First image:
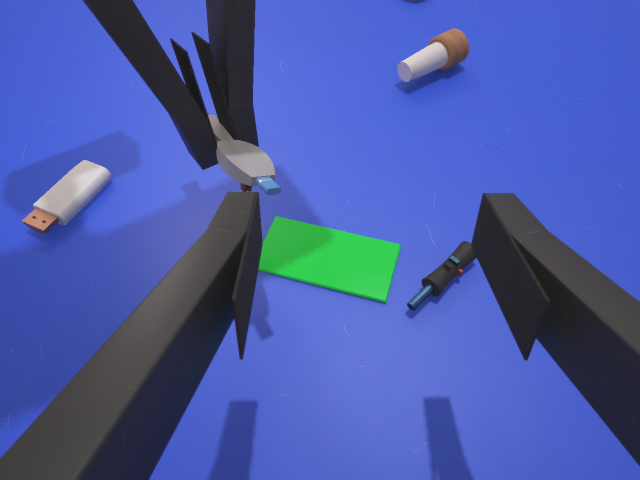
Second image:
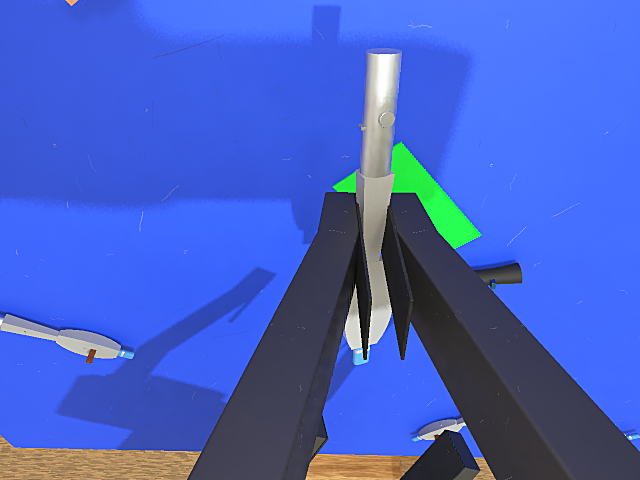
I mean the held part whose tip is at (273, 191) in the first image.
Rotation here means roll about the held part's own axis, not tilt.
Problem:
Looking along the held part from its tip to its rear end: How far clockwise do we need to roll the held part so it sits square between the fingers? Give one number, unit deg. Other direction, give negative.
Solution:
-20

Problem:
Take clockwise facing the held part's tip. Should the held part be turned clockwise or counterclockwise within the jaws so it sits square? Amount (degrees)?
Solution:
20° counterclockwise

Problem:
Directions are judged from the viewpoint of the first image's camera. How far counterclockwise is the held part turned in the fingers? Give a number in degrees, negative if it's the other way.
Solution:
-20
